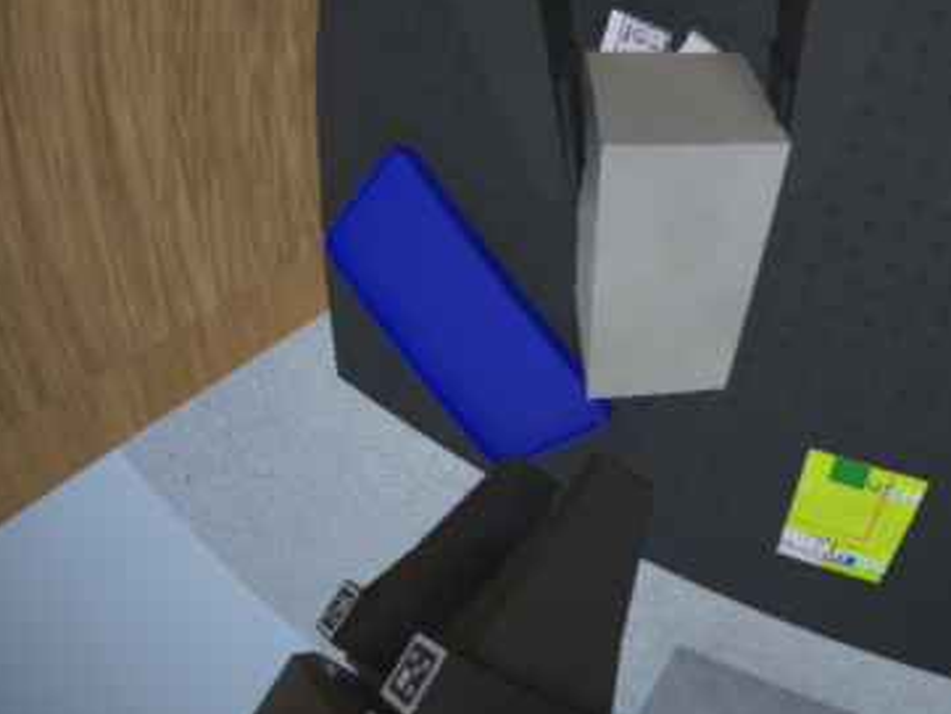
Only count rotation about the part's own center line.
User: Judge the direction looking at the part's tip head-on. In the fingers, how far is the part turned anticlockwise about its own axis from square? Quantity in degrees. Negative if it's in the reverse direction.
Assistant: -11
